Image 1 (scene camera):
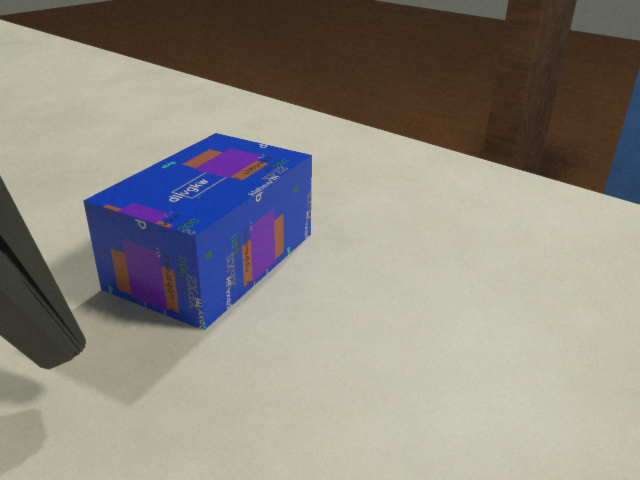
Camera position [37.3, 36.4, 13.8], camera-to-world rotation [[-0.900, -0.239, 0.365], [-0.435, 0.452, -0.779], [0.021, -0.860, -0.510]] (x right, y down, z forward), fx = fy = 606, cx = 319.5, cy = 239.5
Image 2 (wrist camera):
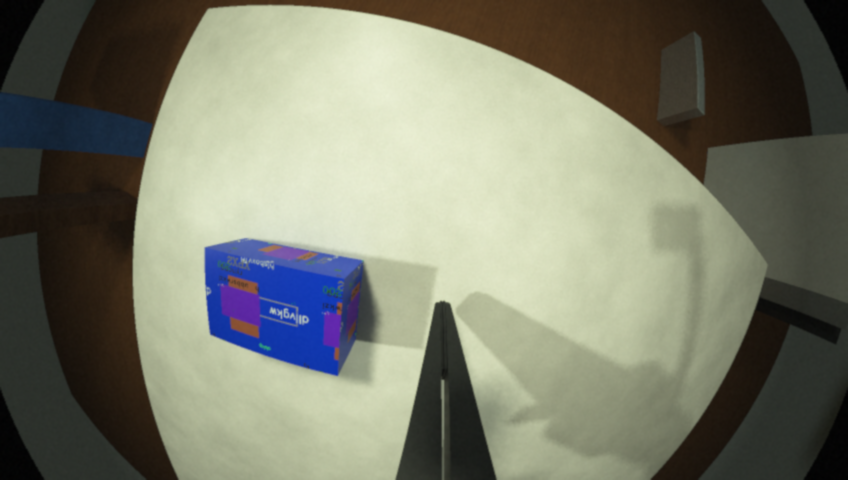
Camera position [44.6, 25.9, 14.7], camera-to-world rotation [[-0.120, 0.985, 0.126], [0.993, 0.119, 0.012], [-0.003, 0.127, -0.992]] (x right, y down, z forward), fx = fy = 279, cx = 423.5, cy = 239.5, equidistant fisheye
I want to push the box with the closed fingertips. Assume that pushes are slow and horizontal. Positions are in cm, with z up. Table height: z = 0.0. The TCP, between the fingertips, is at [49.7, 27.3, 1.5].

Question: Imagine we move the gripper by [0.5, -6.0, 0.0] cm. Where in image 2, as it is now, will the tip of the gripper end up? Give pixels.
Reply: [324, 301]

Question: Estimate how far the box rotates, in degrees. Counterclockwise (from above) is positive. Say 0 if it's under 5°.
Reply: 0
